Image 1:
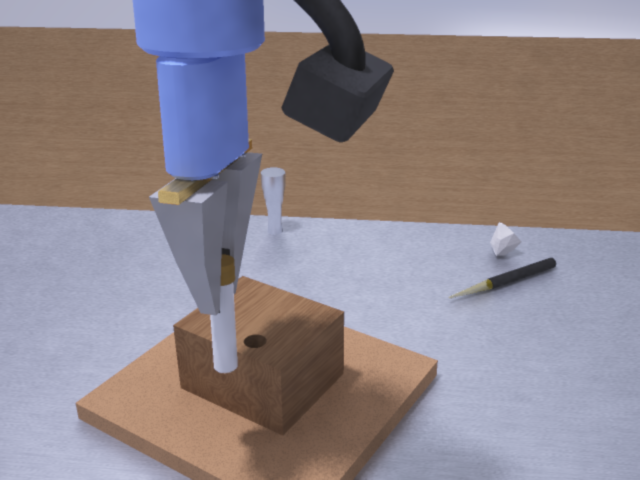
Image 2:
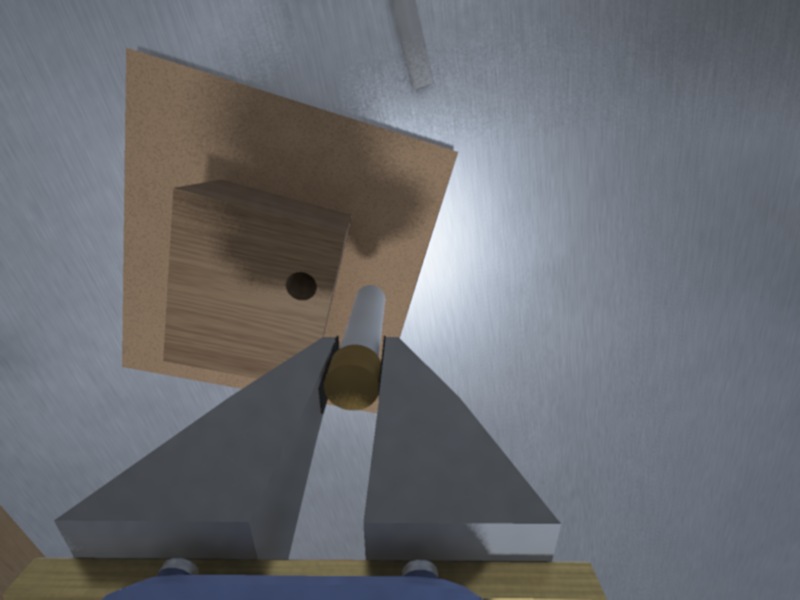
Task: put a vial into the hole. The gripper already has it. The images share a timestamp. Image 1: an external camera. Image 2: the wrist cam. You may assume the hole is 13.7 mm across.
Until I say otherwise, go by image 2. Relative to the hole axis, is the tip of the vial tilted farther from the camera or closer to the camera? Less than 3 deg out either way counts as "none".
none
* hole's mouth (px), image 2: (301, 286)
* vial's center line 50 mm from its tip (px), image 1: (221, 288)
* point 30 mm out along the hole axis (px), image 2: (286, 313)
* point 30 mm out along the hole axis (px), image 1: (252, 298)
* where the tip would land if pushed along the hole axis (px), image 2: (370, 295)
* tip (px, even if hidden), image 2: (370, 297)
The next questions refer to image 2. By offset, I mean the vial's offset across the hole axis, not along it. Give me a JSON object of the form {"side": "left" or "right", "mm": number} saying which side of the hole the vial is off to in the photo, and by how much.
{"side": "right", "mm": 30.9}
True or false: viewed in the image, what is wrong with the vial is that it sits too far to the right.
True
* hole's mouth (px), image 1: (255, 341)
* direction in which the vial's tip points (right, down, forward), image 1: [0.00, 0.91, 0.41]
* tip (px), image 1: (226, 367)
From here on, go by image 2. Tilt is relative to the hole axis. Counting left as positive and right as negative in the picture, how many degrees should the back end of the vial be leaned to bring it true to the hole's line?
-4°
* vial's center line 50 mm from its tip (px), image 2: (358, 357)
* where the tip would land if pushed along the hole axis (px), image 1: (226, 370)
